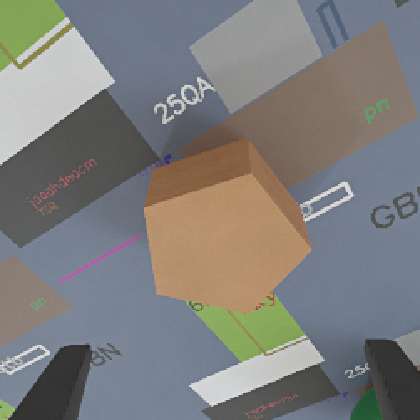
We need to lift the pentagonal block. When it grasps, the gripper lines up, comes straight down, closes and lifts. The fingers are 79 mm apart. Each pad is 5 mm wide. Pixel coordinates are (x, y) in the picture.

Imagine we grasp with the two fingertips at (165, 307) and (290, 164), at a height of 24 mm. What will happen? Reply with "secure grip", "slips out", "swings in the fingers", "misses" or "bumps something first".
secure grip
